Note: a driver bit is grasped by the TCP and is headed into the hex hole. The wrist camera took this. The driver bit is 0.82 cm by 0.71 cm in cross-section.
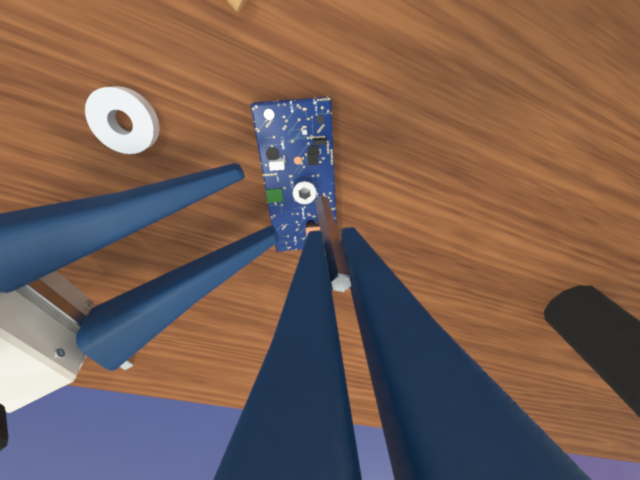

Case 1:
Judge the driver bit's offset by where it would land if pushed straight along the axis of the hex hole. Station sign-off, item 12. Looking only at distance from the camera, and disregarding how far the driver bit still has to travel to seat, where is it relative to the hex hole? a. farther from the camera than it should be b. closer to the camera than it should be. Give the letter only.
b

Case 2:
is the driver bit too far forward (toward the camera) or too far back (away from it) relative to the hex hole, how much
too far forward, 3.0 mm

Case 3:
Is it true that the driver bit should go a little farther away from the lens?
Yes

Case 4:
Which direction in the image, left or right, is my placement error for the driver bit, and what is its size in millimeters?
Right, 9.4 mm

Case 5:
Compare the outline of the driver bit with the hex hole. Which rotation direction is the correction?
Clockwise
